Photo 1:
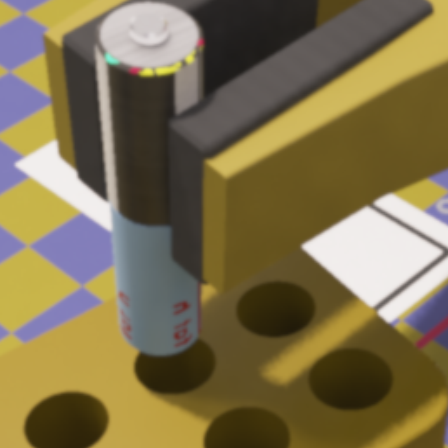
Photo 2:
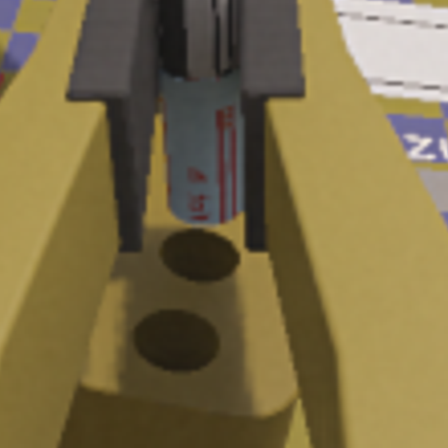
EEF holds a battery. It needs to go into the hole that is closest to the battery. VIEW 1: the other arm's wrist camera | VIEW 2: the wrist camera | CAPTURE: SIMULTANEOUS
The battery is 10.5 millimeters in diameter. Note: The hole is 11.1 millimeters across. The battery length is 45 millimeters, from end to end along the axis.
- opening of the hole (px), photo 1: [174, 363]
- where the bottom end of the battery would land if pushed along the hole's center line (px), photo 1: [168, 369]
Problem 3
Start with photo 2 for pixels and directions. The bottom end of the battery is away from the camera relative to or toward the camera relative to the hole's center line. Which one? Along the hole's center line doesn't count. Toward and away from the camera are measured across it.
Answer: away
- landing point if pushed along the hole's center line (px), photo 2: [199, 248]
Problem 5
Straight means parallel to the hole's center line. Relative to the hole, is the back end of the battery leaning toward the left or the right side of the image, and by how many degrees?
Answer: Toward the left side, 9 degrees
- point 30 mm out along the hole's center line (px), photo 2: [227, 73]
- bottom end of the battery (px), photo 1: [160, 324]
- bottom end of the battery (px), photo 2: [206, 203]
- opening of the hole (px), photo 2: [199, 254]
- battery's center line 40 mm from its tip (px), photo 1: [150, 68]
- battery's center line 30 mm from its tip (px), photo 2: [198, 7]
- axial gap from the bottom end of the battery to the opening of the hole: 8.2 mm
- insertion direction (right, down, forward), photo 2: [-0.14, 0.84, 0.52]
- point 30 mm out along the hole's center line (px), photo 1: [145, 180]
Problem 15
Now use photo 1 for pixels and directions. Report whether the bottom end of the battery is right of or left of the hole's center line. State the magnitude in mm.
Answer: left, 1.0 mm
